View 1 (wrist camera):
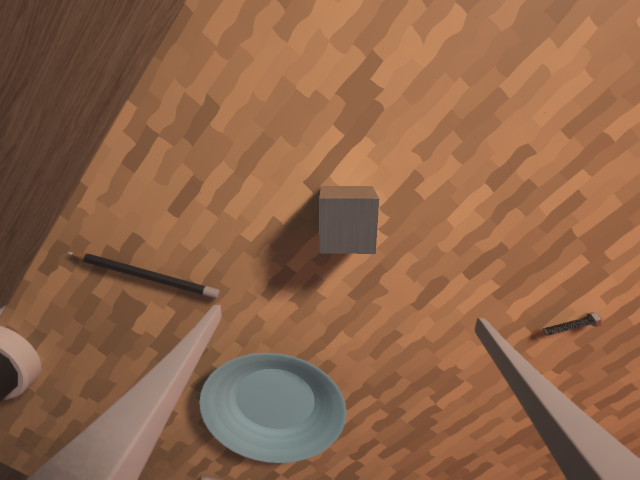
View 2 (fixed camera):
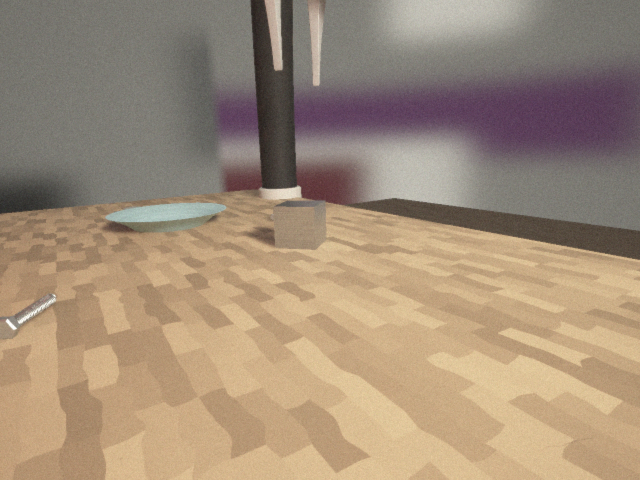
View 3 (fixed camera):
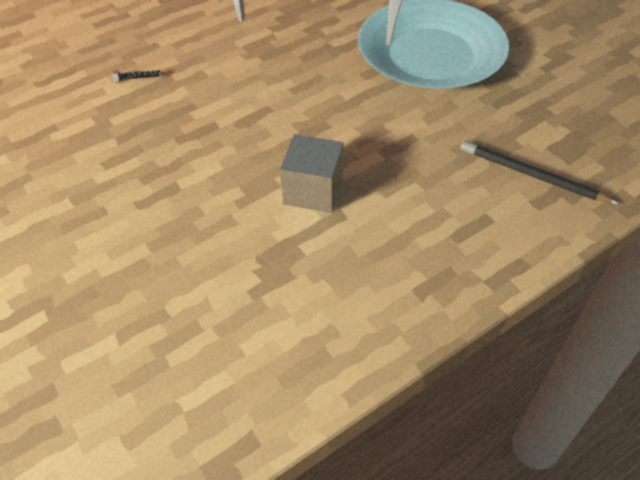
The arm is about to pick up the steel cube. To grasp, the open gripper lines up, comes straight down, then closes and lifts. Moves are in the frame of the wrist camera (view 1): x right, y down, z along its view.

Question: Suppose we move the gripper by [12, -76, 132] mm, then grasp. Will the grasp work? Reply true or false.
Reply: false

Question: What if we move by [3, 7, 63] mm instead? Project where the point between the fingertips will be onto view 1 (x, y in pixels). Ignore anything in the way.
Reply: [342, 304]

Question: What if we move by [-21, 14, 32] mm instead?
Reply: [301, 329]

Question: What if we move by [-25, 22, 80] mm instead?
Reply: [298, 323]

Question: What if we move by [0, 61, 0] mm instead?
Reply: [347, 465]
